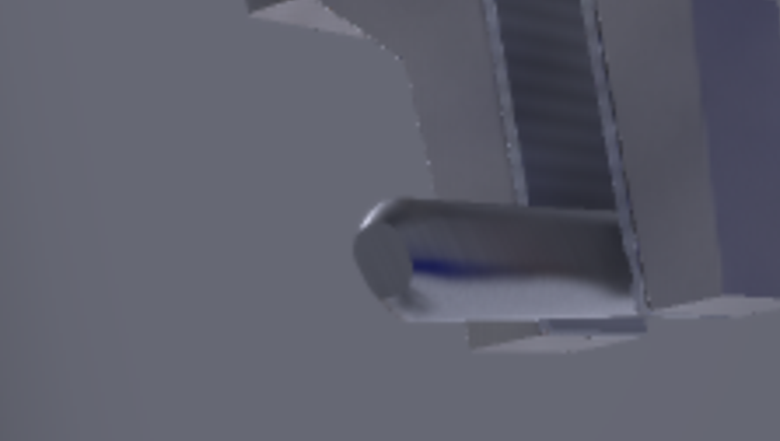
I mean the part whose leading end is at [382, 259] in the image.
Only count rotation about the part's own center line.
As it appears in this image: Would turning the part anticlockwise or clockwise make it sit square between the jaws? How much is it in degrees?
17 deg clockwise
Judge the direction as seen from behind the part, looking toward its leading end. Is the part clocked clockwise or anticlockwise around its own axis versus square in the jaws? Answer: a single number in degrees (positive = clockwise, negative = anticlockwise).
+17
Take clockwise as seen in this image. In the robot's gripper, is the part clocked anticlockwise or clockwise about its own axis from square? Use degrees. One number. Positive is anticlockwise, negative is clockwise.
+17
